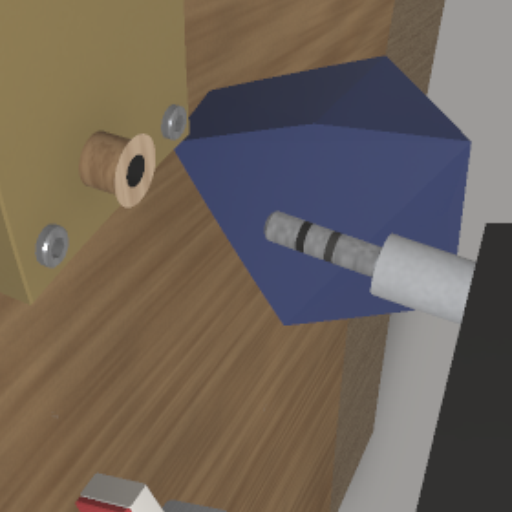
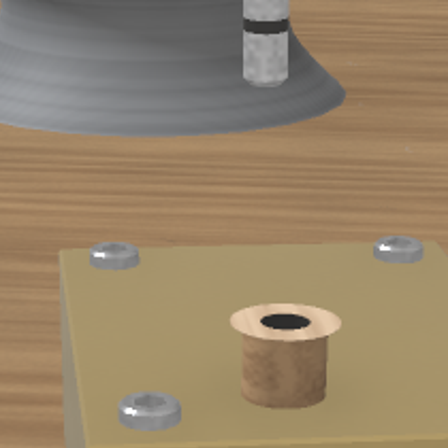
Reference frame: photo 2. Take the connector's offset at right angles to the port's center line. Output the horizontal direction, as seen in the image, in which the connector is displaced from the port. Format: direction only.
left
